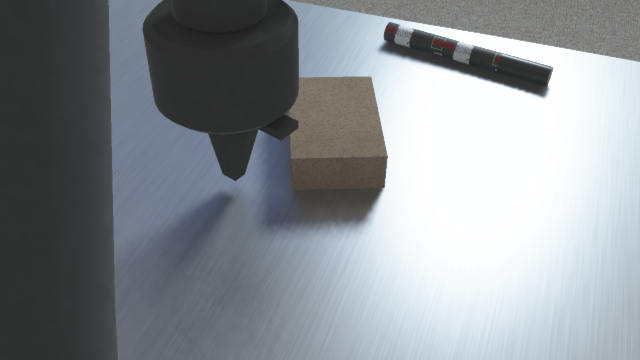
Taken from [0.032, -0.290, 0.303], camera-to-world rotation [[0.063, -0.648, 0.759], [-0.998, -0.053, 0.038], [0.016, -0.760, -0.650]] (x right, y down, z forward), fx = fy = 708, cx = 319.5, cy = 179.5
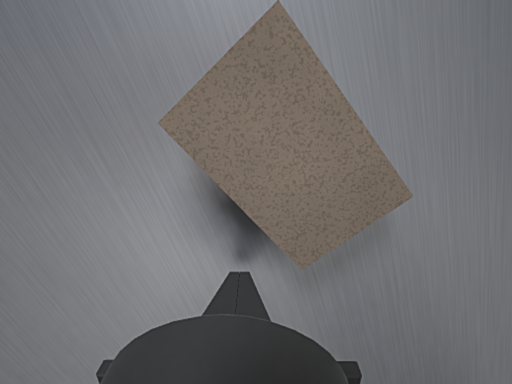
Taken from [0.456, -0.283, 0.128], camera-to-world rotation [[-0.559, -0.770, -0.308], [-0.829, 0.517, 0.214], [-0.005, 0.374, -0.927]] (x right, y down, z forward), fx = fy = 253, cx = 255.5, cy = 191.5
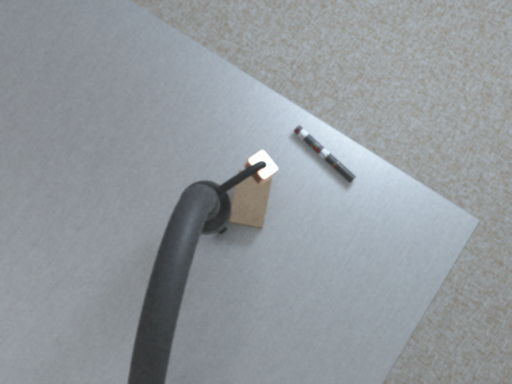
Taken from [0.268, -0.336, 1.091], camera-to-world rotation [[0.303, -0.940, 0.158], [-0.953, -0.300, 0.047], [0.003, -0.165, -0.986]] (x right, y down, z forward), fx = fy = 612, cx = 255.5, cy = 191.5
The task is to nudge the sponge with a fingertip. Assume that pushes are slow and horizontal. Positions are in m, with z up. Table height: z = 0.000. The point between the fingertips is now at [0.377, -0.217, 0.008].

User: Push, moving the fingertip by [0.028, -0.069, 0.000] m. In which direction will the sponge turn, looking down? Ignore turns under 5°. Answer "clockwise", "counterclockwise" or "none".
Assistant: counterclockwise
